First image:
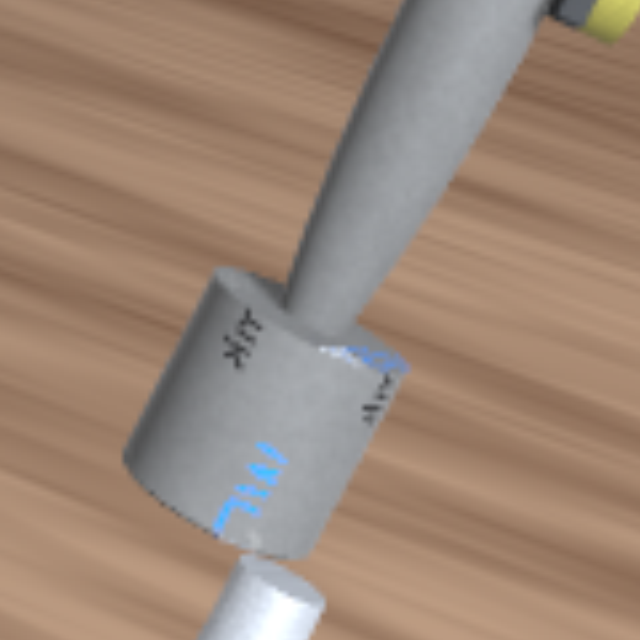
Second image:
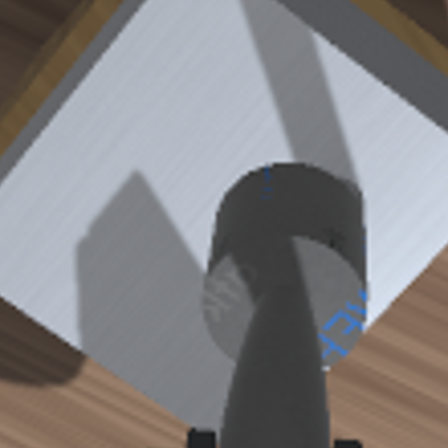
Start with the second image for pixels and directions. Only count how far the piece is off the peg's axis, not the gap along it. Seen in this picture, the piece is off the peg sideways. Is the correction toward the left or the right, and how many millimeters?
Toward the right, 5 mm

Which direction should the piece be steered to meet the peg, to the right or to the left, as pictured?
It should be steered to the right.

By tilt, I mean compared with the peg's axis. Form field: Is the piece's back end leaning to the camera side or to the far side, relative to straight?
The back end leans 3° to the far side.

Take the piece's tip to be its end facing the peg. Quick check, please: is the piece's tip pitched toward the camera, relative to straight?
Yes

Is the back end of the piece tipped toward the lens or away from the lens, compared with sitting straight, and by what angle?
Away from the lens, 3°

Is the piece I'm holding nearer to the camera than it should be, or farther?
It's nearer than it should be.
